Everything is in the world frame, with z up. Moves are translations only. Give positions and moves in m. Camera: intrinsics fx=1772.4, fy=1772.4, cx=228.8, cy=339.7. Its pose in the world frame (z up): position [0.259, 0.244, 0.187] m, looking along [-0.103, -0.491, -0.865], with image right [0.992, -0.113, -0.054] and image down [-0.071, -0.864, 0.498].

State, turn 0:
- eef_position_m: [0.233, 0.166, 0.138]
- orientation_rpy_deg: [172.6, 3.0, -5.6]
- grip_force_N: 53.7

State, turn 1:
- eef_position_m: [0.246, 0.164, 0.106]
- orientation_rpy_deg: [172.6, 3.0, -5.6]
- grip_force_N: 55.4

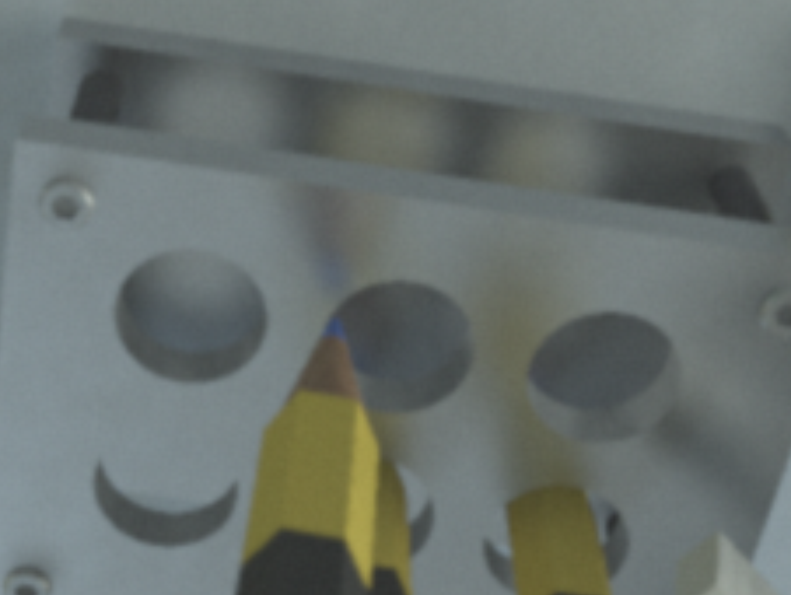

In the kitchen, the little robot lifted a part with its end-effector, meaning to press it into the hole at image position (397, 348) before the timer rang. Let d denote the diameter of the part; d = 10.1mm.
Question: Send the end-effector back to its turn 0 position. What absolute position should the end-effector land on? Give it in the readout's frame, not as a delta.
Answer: [0.233, 0.166, 0.138]
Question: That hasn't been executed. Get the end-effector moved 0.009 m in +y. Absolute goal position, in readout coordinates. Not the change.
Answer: [0.246, 0.173, 0.106]
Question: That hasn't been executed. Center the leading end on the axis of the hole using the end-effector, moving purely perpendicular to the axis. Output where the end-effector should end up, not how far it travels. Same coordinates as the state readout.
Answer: [0.252, 0.159, 0.106]
